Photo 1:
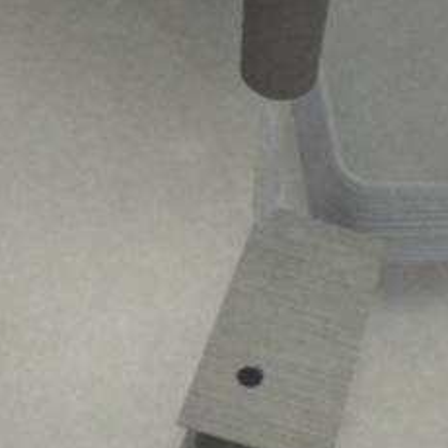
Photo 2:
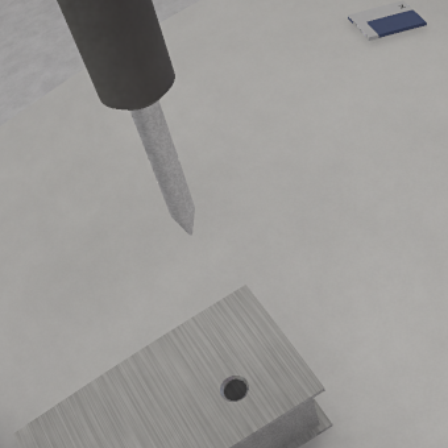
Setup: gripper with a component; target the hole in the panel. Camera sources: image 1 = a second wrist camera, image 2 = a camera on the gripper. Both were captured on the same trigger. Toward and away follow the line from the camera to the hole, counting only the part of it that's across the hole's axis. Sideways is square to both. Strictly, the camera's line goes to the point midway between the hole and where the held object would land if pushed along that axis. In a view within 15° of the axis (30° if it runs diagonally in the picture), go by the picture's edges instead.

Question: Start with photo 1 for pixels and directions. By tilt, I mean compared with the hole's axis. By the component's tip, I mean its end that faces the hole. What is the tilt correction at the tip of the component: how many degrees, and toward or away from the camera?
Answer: 2.3° toward the camera
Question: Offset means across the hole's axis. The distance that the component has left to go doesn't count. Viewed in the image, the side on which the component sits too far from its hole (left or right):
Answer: Left
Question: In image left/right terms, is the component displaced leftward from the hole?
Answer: Yes
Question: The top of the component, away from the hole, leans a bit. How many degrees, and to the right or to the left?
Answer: 1.9° to the left
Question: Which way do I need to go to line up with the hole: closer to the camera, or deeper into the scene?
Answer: Deeper into the scene.
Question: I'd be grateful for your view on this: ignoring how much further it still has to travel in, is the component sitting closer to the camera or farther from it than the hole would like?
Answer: closer
